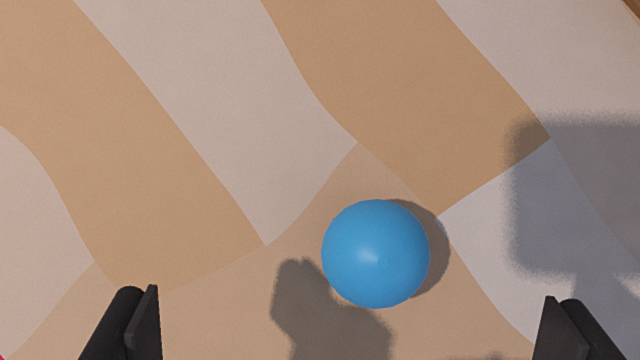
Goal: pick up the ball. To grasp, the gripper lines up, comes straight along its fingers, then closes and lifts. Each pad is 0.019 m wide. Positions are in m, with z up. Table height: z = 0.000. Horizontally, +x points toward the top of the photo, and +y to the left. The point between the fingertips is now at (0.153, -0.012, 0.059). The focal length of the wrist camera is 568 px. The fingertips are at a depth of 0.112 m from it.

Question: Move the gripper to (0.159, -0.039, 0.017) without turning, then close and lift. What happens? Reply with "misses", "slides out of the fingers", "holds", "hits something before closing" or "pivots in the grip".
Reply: holds

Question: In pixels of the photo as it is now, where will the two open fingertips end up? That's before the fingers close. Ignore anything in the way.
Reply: (300, 257) and (570, 265)

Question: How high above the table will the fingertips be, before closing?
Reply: 0.017 m

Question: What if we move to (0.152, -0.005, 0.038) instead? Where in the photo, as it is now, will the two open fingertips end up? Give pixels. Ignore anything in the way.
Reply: (151, 303) and (467, 312)

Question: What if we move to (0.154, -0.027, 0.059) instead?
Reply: (239, 317) and (611, 327)

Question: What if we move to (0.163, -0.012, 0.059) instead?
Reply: (160, 275) and (536, 286)

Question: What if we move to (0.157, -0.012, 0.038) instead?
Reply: (183, 280) and (500, 289)
